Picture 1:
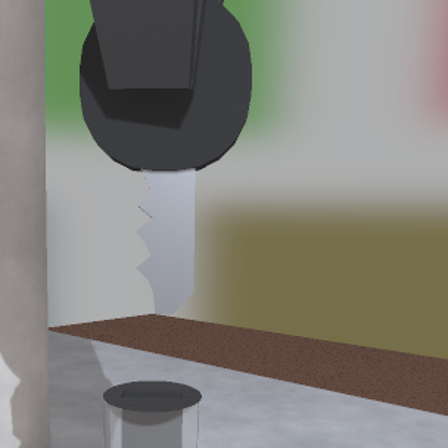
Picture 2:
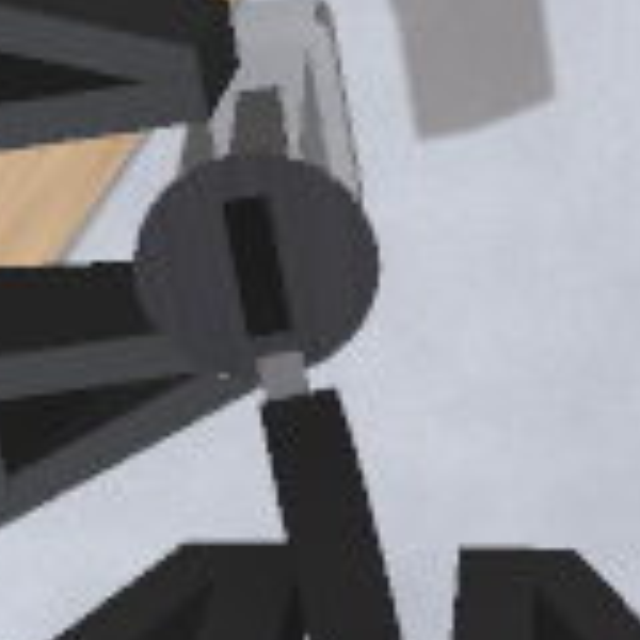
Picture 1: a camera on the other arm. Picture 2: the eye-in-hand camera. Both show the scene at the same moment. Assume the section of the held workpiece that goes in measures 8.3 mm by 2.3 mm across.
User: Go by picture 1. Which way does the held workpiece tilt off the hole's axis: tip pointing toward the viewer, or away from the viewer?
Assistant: toward

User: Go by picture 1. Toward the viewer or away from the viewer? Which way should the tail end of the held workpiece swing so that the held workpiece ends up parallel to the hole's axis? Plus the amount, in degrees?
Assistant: 8° toward

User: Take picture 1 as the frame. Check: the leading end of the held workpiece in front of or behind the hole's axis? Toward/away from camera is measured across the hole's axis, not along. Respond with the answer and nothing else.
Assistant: behind

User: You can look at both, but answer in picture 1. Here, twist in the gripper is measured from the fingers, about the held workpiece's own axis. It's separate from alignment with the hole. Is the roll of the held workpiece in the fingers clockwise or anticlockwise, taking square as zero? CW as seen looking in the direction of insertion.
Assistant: anticlockwise

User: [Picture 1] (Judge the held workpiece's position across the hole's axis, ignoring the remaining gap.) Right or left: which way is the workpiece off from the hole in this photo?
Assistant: It's off to the right.

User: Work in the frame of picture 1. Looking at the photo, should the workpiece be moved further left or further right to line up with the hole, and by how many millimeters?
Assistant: Further left, 1.6 mm

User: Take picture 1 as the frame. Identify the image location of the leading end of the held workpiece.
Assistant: [164, 313]

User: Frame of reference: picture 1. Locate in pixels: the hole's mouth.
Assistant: [152, 395]

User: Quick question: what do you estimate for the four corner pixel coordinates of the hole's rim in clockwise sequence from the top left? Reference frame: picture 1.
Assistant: [123, 391], [182, 393], [182, 399], [121, 397]

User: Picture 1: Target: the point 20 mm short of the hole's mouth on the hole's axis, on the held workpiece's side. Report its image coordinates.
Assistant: [152, 256]

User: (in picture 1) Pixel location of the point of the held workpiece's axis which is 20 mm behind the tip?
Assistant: [165, 169]

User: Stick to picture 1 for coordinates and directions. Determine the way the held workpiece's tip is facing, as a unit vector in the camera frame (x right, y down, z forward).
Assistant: [-0.01, 0.99, 0.12]

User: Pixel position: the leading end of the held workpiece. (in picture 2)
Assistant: [281, 374]

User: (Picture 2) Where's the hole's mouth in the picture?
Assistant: [257, 267]

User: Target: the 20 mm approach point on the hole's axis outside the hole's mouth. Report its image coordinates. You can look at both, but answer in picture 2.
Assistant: [240, 424]

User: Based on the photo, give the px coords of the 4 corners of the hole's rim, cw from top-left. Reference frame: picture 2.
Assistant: [220, 201], [267, 194], [292, 331], [247, 338]

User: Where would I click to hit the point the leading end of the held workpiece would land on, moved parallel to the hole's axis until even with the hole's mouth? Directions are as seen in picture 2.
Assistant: [287, 287]

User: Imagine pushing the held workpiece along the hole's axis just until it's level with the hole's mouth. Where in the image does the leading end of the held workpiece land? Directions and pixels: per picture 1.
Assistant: [163, 392]

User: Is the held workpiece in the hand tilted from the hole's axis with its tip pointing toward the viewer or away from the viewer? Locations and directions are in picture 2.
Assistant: away

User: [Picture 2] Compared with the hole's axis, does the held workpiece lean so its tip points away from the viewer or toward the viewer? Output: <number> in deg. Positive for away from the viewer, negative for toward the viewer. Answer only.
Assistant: 2
